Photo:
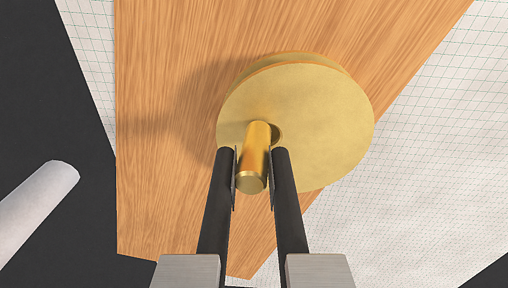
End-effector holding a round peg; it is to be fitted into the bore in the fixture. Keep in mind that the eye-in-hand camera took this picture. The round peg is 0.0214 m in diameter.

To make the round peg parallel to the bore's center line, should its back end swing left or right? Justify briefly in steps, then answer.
Tip at (259, 130)
50 mm back along its center line: (252, 170)
If it were straight, that would be at (257, 170)
The difference has a component of 5.4 px left
At about 1.49 px/mm, that's 5.4 / 1.49 = 3.6 mm
Its back end leans asin(3.6 / 50) = 4° that way, so its tip points right
Answer: right
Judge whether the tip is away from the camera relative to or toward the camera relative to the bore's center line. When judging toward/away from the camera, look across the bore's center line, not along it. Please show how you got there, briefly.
Tip at (259, 130), bore at (266, 137)
Gap along the axis ≈ 0.8 mm
Pushed straight in, it lands at (259, 129)
Its miss has a component of 7.4 px toward the camera
Scale that way ≈ 0.97 px/mm
Offset = 7.4 / 0.97 = 7.6 mm
Answer: toward
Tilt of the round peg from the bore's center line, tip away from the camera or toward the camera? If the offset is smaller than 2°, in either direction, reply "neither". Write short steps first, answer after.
If it were straight, the round peg would be seen about 33° from end-on
It's seen about 33° from end-on
Its back end leans 33 - 33 = 0°
Answer: neither
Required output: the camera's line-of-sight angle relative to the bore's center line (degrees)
35
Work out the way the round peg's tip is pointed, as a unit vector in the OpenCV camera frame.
[0.11, -0.59, 0.80]
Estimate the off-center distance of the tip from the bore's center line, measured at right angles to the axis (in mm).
9.7
